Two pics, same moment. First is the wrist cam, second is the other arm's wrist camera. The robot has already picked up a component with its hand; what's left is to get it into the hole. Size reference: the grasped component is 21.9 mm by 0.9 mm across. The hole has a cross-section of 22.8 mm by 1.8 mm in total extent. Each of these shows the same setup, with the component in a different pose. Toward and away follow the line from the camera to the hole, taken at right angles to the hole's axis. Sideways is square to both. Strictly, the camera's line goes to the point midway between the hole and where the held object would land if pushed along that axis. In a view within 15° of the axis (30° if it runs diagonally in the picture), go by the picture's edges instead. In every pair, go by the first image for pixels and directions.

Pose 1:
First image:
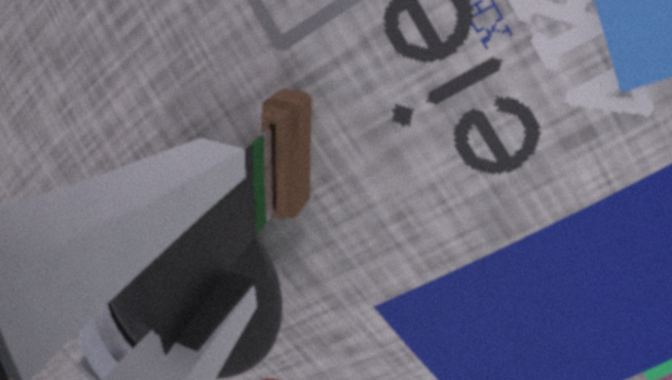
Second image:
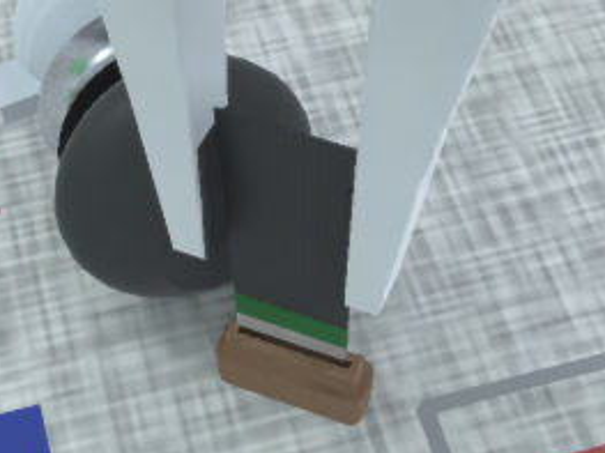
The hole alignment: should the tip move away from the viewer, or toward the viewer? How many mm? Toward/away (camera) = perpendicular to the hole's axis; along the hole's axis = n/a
0 mm
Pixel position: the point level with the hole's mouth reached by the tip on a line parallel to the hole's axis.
[272, 170]

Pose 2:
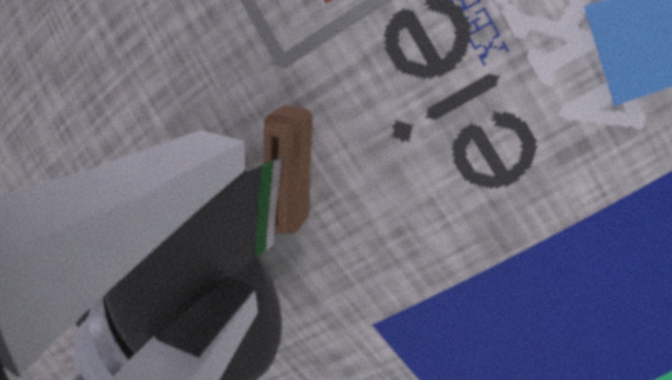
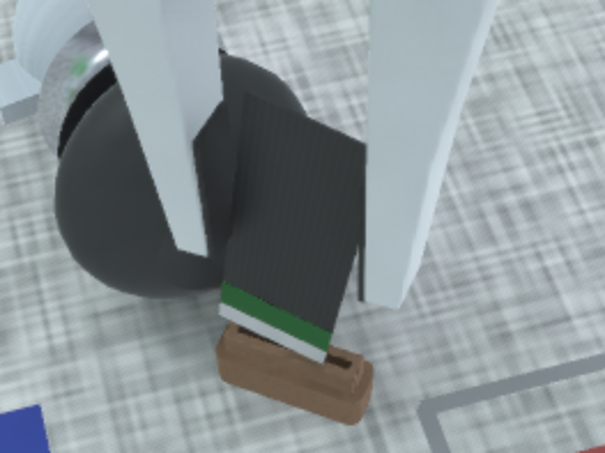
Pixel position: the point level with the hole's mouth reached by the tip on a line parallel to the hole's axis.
[277, 199]

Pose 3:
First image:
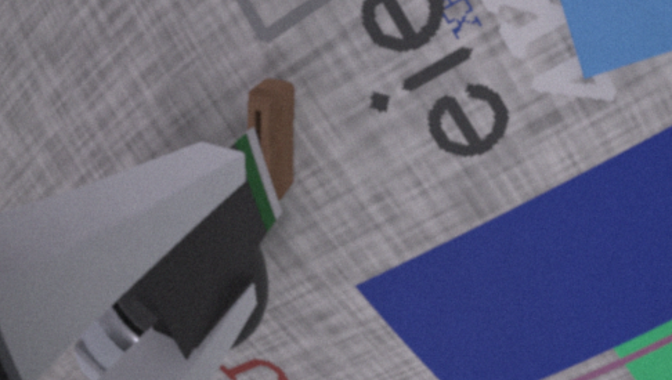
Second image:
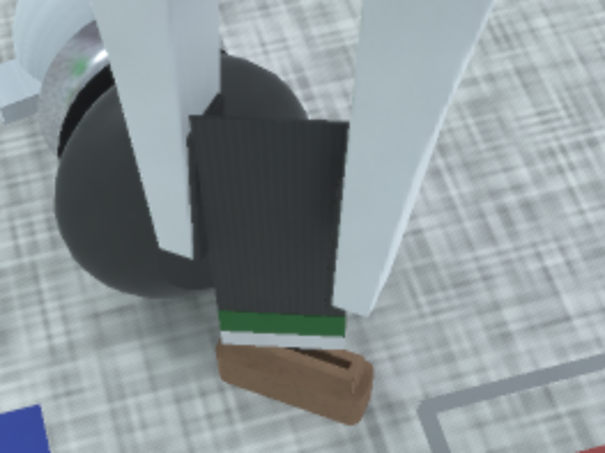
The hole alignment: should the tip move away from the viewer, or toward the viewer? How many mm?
4 mm away
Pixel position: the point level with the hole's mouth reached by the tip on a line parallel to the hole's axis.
[279, 155]
